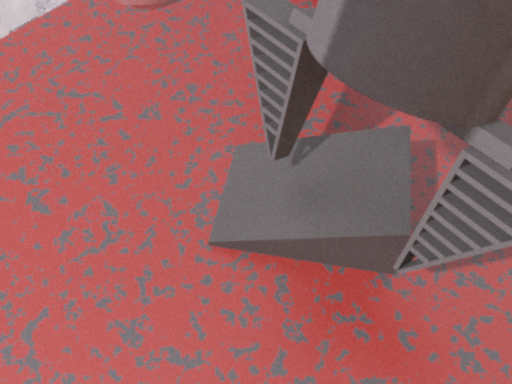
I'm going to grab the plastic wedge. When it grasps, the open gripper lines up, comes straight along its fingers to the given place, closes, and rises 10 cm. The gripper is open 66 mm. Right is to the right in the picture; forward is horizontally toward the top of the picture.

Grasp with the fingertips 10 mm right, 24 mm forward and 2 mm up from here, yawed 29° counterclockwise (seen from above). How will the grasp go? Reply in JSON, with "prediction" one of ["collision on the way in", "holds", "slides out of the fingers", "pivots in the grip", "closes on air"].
{"prediction": "slides out of the fingers"}
